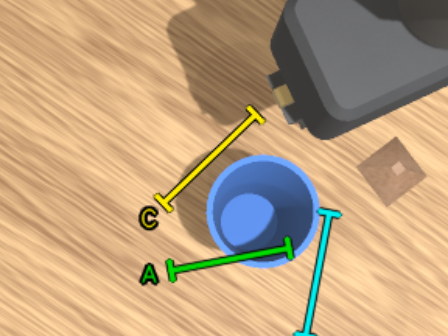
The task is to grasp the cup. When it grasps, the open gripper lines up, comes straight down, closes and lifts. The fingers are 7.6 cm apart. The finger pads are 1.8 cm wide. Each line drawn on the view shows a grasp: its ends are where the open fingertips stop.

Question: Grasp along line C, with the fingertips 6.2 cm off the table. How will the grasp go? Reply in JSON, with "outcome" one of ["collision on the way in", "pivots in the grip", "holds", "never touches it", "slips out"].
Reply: {"outcome": "never touches it"}
